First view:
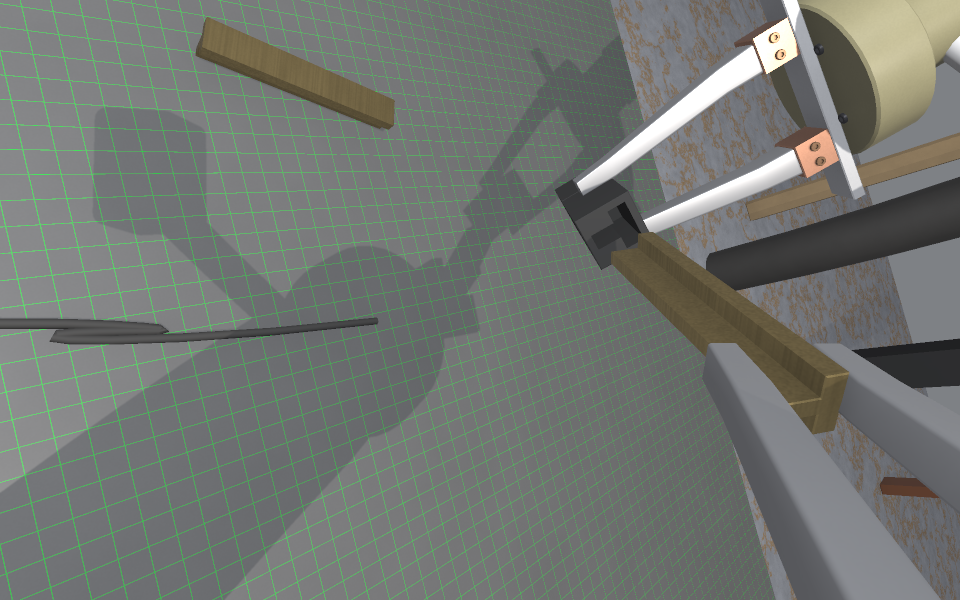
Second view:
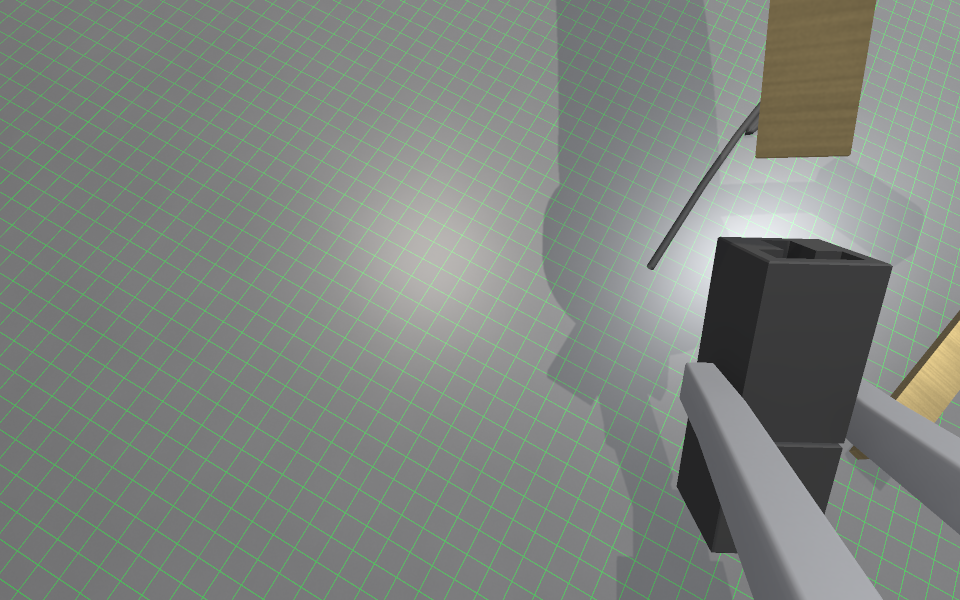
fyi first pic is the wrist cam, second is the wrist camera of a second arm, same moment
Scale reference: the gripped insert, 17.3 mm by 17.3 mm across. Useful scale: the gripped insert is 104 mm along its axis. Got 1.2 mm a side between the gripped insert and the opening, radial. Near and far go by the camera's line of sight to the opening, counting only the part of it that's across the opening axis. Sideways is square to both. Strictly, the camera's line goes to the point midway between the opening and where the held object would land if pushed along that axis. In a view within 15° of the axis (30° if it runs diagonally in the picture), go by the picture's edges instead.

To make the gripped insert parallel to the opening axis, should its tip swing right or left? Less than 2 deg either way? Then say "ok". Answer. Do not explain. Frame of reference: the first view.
right

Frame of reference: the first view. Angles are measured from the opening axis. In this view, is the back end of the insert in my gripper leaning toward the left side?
No

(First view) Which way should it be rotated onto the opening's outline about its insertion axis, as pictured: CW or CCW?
CCW

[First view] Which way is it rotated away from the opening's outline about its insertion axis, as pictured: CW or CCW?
CW

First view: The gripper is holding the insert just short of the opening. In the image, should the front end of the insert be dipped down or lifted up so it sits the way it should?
down

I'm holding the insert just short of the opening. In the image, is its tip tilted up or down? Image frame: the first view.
Up

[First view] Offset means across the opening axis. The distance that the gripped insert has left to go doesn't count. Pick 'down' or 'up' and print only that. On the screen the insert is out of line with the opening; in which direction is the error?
down

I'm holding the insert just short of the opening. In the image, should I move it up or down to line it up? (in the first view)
up

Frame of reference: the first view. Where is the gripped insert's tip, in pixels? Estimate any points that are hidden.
x=631, y=254

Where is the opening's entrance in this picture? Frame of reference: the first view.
x=614, y=231

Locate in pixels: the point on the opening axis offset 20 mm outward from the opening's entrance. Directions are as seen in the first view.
x=625, y=244

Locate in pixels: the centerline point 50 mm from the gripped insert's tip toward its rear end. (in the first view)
x=692, y=307

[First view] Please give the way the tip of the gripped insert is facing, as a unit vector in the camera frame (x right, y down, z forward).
[-0.15, -0.43, 0.89]

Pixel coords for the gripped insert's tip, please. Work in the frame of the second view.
x=799, y=149

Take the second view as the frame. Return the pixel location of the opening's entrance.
x=796, y=249

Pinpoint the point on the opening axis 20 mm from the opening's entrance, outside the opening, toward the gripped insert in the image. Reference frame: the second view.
x=815, y=162

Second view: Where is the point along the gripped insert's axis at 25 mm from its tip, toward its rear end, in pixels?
x=815, y=24

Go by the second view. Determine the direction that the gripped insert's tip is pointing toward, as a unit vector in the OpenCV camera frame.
[0.12, 0.90, 0.41]

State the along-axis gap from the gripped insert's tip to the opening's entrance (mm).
23 mm

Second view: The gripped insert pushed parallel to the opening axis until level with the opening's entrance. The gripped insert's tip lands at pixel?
x=779, y=248

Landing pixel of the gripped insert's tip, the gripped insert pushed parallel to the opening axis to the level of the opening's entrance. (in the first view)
x=618, y=239

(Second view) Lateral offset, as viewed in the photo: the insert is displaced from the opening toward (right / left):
Left
